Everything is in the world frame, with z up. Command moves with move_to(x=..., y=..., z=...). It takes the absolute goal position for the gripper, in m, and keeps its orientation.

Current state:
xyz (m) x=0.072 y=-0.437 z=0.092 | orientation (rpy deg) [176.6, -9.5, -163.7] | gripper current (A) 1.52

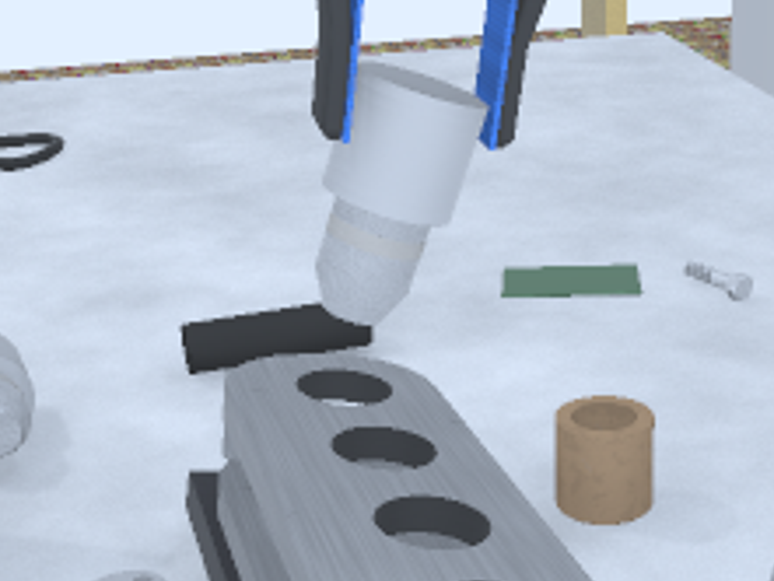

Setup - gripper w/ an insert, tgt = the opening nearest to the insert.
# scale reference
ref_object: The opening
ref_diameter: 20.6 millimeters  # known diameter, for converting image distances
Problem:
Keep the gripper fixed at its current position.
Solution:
move_to(x=0.072, y=-0.437, z=0.092)
